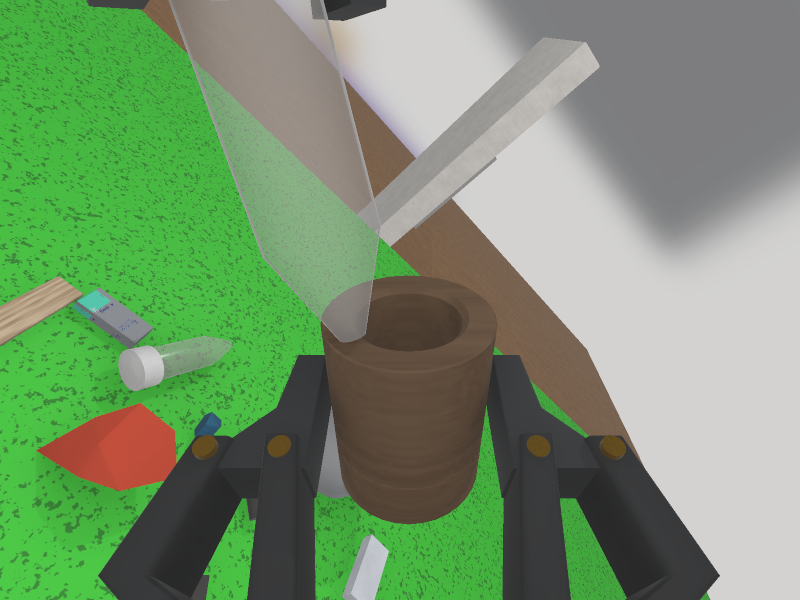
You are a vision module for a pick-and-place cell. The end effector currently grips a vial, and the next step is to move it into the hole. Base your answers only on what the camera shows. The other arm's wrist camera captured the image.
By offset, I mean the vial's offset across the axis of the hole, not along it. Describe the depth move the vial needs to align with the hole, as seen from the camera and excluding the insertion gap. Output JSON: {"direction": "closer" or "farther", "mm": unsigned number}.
{"direction": "farther", "mm": 9.3}

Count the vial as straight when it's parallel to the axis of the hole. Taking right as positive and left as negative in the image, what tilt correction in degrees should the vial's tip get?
-12.3°

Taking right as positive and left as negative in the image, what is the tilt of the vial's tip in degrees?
12.3°

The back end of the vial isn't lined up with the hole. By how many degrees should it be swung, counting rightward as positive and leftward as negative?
+12.3°

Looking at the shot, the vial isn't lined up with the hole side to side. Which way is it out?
Left

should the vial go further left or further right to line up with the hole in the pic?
further right

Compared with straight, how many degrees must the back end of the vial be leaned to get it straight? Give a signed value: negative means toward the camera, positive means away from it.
-12.6°

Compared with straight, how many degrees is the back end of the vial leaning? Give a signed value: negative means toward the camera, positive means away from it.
+12.6°

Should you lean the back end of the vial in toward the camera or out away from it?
toward
